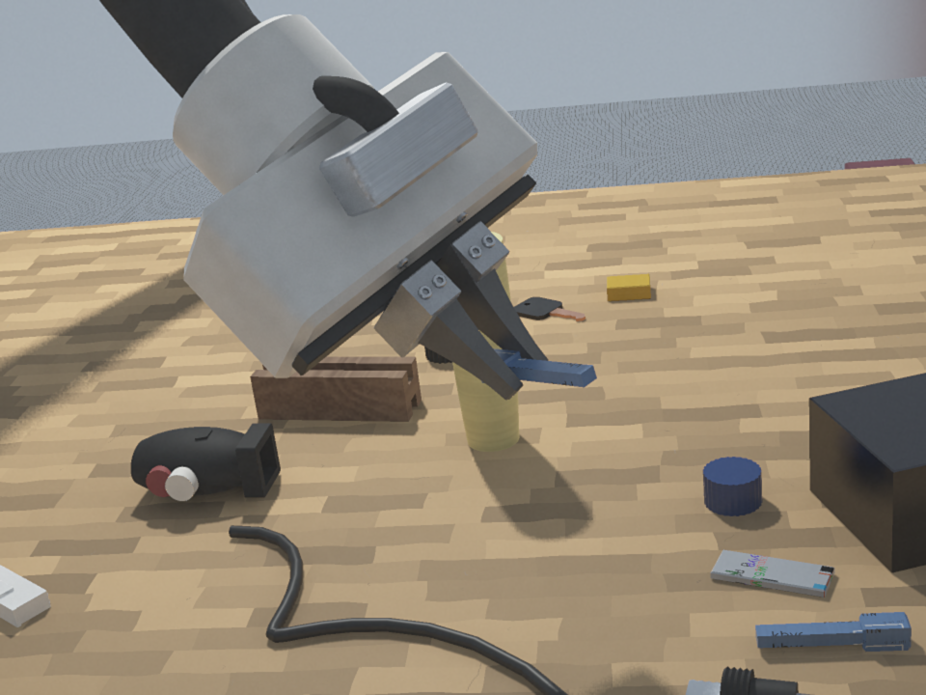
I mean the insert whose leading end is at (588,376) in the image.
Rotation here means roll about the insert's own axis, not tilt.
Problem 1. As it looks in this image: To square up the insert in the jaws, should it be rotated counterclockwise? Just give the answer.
Yes

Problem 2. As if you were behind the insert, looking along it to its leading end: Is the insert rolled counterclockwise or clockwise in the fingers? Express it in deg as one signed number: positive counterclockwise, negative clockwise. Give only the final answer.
7
